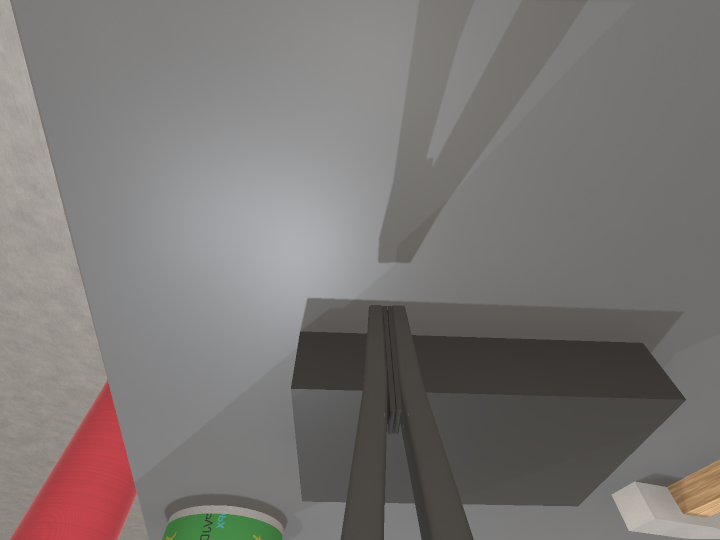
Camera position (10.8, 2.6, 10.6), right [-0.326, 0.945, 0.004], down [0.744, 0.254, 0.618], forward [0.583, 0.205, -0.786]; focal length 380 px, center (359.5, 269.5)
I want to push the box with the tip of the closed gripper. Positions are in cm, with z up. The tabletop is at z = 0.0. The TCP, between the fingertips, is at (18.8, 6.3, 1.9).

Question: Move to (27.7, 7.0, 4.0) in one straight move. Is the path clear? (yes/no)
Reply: no
